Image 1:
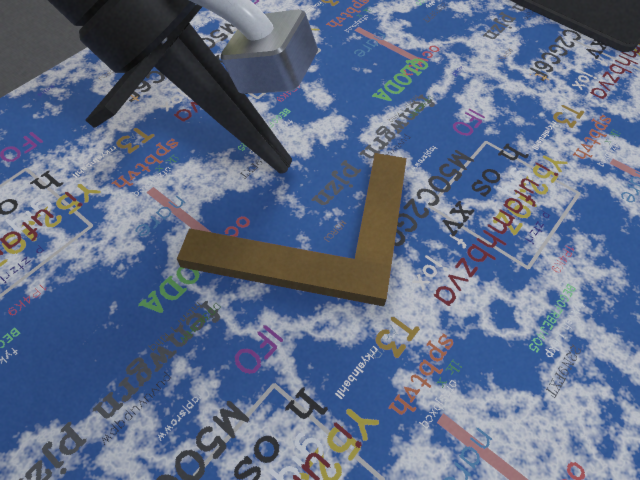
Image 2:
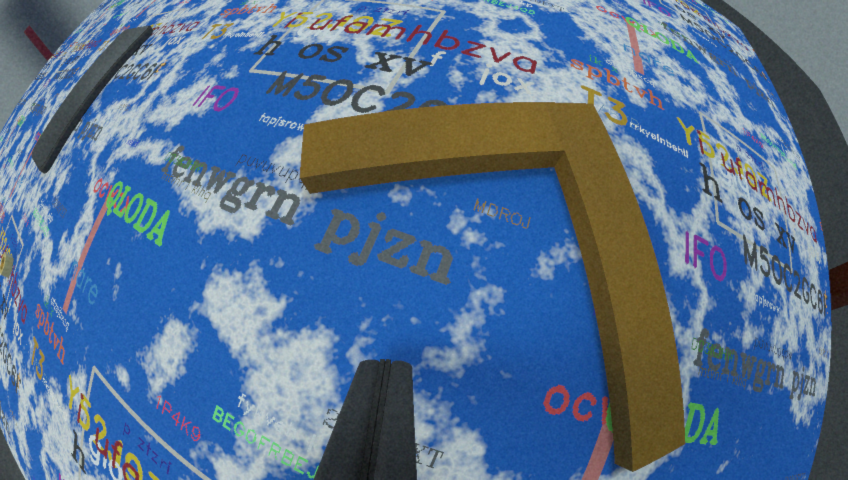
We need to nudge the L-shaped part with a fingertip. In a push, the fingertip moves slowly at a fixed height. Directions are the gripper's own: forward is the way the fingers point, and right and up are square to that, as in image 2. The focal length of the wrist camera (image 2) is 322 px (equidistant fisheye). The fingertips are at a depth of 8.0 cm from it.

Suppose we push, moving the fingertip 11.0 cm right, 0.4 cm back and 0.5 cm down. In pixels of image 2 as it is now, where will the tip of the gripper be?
[707, 353]

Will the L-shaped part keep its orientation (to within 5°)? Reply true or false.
false
